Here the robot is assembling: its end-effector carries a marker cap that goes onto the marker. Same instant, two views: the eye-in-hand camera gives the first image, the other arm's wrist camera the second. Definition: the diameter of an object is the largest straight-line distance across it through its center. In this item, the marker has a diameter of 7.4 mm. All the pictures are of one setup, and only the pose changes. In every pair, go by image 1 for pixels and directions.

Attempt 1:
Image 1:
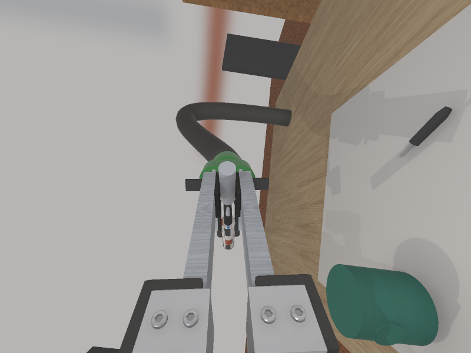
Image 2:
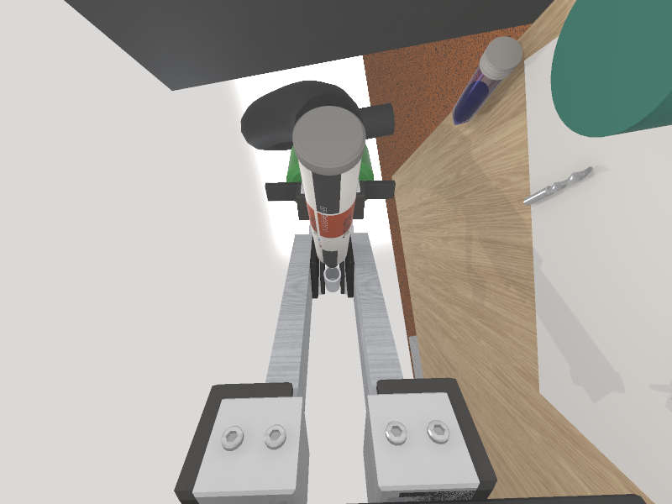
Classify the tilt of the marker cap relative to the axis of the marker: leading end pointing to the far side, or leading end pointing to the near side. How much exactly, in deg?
0°

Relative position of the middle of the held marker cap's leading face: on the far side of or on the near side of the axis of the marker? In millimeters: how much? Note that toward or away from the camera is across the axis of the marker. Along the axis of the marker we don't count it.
0.0 mm
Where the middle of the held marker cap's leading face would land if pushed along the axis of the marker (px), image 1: (227, 208)

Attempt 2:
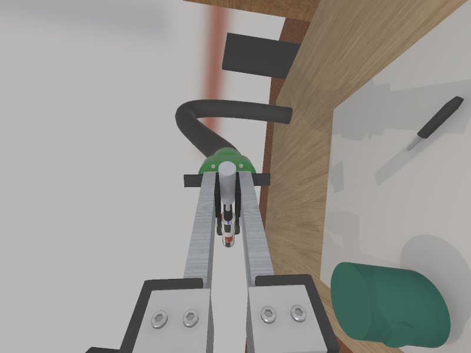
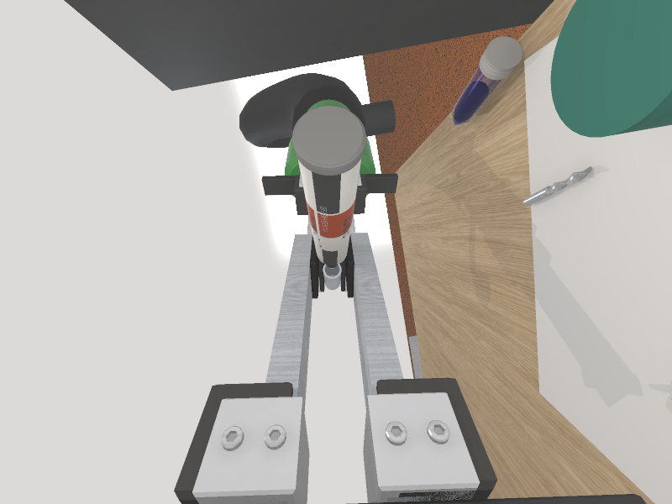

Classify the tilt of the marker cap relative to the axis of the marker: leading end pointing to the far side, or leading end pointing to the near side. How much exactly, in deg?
0°

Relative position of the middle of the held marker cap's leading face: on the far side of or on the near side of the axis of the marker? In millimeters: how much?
0.0 mm
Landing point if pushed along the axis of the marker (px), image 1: (227, 202)

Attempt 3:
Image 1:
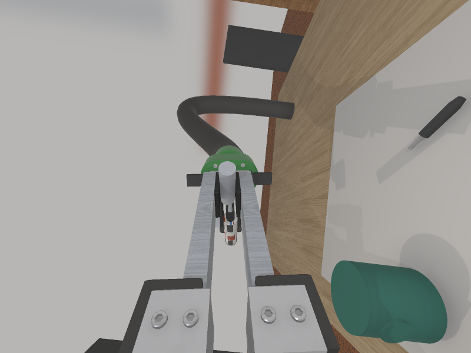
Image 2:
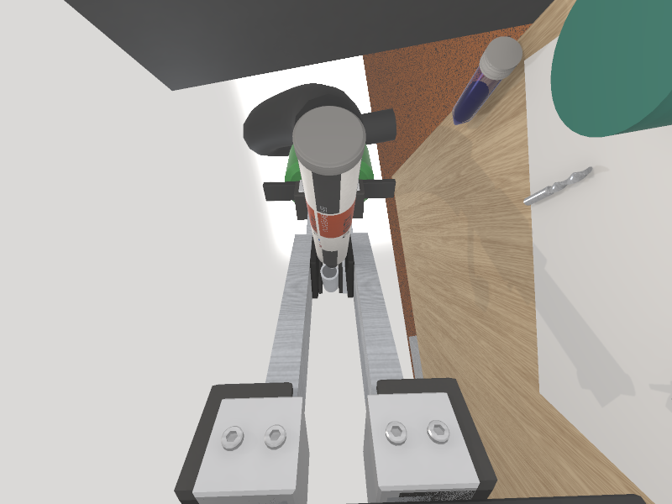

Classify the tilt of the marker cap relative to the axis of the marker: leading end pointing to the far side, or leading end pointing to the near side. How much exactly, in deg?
2° to the near side

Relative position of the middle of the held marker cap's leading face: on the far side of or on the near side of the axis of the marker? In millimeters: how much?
0.1 mm to the near side
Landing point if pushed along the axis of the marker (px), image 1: (228, 204)
